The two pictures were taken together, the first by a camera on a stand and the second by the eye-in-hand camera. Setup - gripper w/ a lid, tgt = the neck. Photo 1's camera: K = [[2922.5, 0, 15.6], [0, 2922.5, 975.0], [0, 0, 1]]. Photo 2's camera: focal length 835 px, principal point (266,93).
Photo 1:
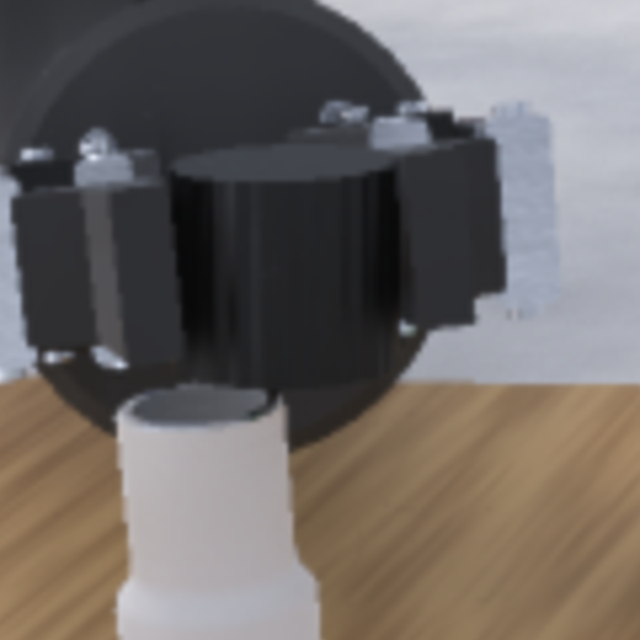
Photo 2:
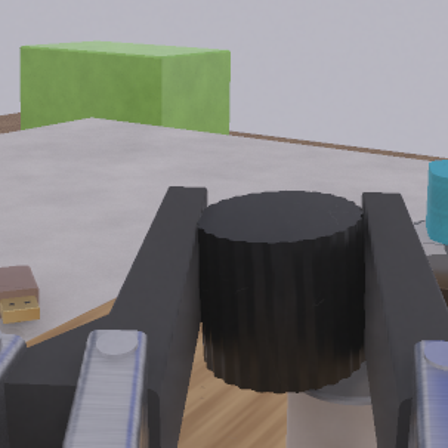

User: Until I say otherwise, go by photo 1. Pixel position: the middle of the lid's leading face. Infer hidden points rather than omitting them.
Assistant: (285,364)
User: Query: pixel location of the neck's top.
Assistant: (199,403)
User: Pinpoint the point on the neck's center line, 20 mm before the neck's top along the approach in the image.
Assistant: (183,229)
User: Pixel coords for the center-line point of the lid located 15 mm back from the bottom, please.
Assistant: (284,230)
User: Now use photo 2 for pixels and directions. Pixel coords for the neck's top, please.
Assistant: (349,372)
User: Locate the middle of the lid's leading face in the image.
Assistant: (285,351)
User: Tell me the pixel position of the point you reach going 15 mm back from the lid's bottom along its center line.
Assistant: (281,260)
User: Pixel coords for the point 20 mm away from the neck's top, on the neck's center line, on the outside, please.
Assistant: (353,250)
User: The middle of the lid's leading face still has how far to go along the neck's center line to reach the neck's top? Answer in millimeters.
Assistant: 3.3 mm
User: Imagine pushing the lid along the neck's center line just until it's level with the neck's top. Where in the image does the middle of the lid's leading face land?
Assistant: (284,371)
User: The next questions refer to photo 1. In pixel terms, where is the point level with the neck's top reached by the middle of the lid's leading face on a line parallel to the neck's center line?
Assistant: (287,392)
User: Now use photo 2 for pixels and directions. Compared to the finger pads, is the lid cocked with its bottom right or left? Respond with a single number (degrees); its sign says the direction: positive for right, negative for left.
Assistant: 4.0
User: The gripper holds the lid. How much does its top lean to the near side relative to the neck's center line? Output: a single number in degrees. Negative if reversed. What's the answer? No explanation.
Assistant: 2.6
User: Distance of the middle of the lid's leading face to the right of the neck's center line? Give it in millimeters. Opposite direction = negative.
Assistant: -10.2
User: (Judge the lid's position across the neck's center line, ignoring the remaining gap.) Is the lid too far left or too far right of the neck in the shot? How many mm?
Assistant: Left, 10.2 mm
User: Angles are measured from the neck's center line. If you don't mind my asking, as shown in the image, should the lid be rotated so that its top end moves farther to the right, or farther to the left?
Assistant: Its top end should move 3.9° farther to the right.
